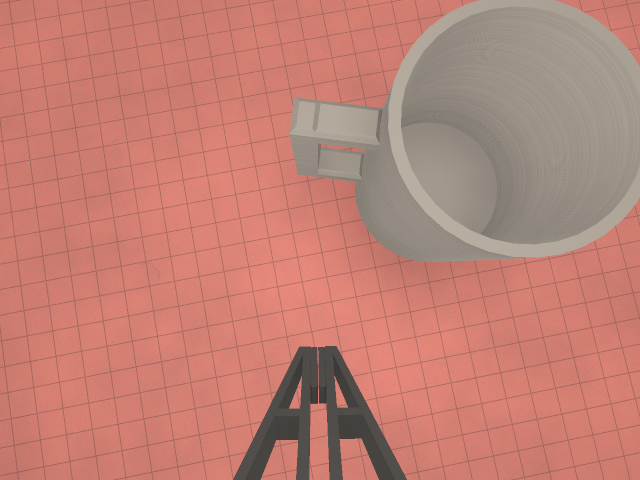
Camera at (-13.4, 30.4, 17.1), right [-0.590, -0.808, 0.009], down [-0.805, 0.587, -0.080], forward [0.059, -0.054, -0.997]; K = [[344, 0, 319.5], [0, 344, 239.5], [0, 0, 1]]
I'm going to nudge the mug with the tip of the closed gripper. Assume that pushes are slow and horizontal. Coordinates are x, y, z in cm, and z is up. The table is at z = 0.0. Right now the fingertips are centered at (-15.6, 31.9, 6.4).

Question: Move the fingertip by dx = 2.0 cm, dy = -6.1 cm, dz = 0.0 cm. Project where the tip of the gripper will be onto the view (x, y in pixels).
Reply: (438, 185)

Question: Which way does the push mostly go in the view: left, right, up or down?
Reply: up

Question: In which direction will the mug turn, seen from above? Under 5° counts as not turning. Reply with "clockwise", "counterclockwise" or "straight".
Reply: straight

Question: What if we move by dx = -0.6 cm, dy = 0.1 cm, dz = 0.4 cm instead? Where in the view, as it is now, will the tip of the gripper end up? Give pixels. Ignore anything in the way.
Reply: (325, 377)
